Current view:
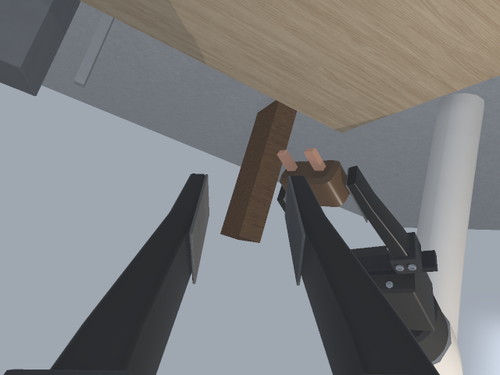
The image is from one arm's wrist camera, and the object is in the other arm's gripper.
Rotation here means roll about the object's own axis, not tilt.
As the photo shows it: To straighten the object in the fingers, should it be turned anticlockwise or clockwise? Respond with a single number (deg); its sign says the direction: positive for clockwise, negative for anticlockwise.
-19
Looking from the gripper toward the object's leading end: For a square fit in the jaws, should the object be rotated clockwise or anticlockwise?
Clockwise
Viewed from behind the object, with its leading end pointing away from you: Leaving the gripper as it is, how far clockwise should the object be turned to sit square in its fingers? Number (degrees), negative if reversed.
19
